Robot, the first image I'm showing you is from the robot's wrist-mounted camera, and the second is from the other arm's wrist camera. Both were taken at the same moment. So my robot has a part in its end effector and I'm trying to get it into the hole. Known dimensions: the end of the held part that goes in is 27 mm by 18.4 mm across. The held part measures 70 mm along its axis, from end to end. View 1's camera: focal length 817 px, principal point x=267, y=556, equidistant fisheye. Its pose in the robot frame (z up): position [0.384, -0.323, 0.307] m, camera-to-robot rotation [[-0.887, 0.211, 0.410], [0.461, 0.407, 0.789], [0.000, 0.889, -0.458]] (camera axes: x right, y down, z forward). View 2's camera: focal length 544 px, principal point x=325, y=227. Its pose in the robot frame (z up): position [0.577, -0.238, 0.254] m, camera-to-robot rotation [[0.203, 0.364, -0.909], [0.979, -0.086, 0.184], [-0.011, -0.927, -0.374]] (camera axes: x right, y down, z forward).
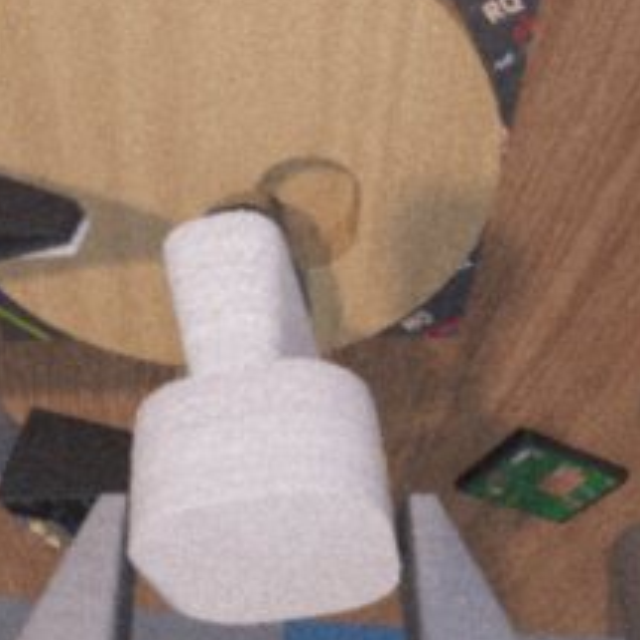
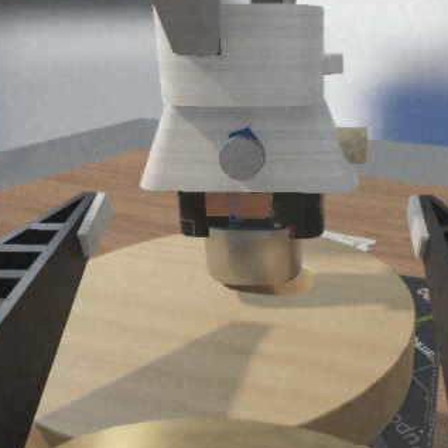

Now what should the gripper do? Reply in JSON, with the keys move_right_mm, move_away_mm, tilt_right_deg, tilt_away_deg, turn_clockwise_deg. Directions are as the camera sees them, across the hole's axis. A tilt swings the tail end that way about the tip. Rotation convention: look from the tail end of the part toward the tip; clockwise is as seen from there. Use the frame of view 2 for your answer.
{"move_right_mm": 3.8, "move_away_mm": 9.8, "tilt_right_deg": -1, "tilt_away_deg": -2, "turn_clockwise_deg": 14}

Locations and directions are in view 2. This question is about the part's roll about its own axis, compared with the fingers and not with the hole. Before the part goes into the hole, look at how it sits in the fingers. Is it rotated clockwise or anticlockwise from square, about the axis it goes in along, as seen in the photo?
It's rotated anticlockwise from square.

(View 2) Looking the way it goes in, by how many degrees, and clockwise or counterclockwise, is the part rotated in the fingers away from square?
It's rotated 14° counterclockwise away from square.
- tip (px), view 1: x=253, y=241
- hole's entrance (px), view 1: x=306, y=217
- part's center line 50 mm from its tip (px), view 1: x=264, y=451
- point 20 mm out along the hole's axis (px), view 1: x=310, y=285
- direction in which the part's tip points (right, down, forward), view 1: [-0.04, -0.89, 0.46]
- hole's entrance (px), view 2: x=268, y=276
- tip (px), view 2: x=254, y=271
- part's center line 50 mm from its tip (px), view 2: x=247, y=92
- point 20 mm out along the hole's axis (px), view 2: x=264, y=216
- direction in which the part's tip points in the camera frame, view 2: [0.00, 0.94, 0.33]
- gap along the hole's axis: 6.9 mm
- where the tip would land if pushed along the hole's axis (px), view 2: x=256, y=292
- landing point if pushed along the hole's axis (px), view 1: x=254, y=219

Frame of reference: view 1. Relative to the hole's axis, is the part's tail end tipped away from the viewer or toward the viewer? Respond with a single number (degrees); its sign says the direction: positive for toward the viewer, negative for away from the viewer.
0
